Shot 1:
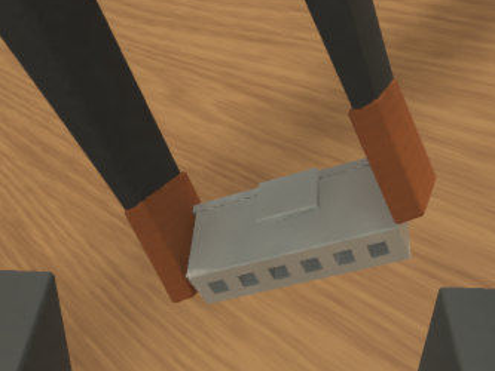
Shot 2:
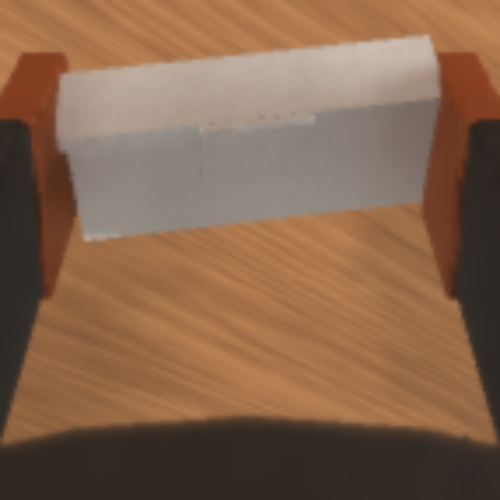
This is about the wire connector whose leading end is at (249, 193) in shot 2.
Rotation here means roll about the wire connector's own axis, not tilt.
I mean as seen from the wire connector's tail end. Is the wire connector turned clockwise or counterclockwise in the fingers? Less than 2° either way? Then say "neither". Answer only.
Counterclockwise
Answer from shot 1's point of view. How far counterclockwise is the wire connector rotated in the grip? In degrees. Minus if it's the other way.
-8
